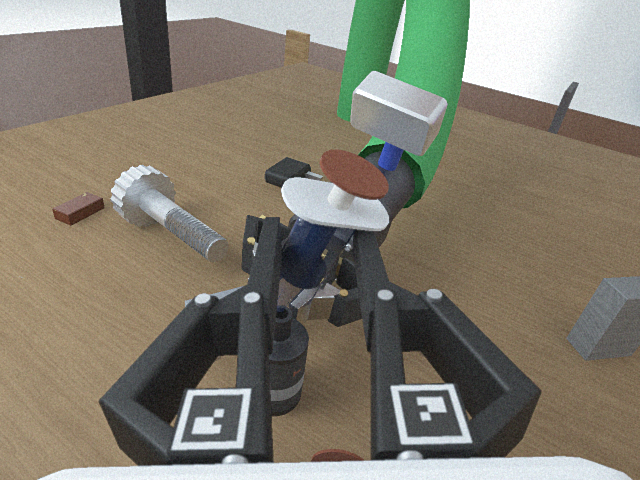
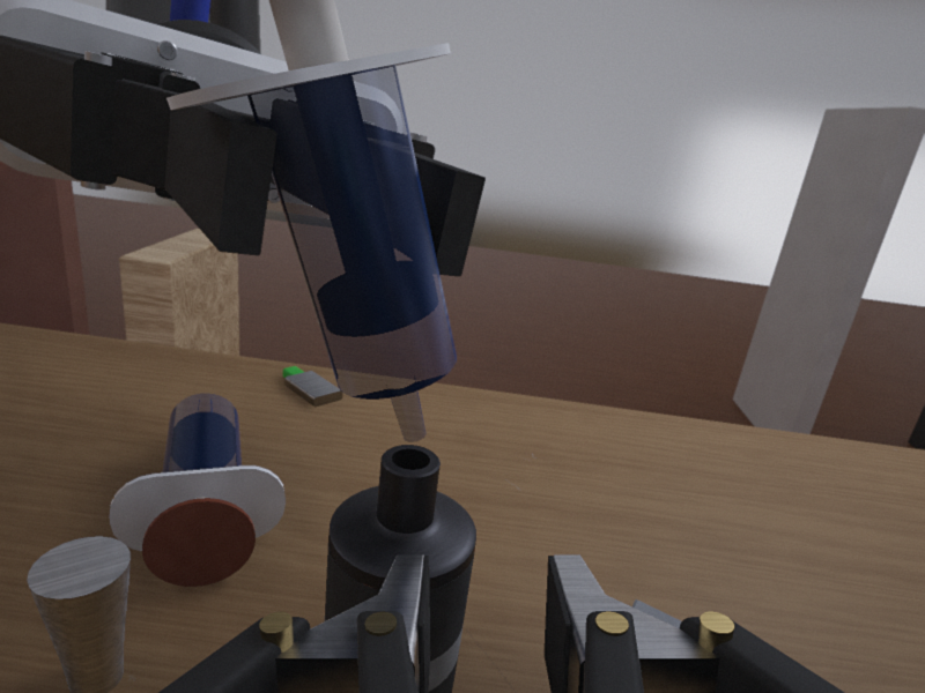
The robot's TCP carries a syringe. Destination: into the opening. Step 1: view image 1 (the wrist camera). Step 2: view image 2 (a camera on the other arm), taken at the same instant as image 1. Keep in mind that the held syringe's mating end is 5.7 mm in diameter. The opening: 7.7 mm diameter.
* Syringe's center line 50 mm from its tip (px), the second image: (349, 183)
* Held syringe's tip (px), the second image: (414, 435)
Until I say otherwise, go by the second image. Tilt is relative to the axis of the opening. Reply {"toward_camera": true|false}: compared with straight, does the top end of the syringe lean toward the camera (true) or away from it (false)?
{"toward_camera": true}
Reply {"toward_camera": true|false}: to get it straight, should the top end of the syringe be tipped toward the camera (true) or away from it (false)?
{"toward_camera": false}
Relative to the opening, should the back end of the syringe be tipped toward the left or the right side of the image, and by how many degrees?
Toward the right side, 17 degrees
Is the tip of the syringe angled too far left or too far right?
Too far right
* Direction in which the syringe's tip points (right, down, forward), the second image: [0.18, 0.89, 0.43]
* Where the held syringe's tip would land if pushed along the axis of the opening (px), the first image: (278, 314)
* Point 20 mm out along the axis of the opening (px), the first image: (283, 281)
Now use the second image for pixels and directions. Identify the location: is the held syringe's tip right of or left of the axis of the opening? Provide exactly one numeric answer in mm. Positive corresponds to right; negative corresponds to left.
0.3
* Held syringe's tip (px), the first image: (279, 308)
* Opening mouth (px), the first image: (280, 313)
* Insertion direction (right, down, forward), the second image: [-0.12, 0.92, 0.37]
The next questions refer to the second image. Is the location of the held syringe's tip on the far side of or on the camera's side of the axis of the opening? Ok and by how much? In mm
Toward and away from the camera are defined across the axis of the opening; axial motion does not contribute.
Far side, 1.7 mm
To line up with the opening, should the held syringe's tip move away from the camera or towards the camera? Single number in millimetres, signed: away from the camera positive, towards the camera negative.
-1.7
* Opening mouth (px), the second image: (411, 459)
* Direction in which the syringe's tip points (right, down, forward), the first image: [-0.40, 0.70, 0.59]
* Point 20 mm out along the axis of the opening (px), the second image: (420, 367)
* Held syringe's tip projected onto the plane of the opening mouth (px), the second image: (412, 454)
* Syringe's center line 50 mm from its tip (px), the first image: (320, 234)
